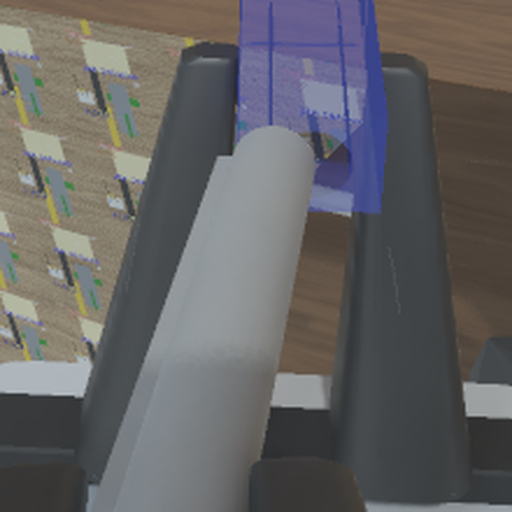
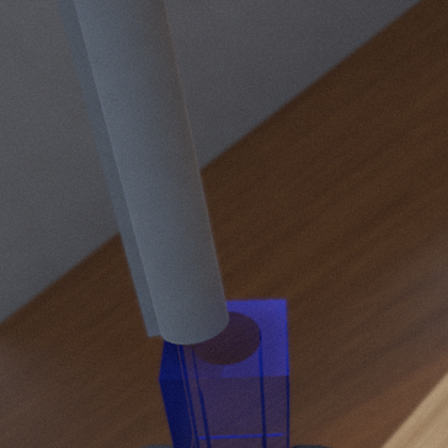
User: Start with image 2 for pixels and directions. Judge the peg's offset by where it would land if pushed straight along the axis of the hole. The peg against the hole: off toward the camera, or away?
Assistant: away
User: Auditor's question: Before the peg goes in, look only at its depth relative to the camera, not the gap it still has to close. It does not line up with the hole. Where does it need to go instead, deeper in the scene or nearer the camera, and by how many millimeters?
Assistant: Nearer the camera, 1.6 mm
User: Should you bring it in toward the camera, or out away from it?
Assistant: In toward the camera
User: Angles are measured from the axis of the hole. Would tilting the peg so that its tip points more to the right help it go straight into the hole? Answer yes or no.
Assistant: no
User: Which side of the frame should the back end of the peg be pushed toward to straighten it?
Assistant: Right
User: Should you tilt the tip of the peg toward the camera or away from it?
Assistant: away
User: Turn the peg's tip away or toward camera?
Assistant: away
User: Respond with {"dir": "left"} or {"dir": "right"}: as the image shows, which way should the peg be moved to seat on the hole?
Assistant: {"dir": "right"}
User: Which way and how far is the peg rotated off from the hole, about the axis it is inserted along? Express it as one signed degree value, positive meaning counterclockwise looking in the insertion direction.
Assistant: +5.5°
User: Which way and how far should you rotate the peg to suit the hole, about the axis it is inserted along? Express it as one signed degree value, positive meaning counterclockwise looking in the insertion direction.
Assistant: -5.5°
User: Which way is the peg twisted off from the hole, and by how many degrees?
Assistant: Counterclockwise, 5.5°
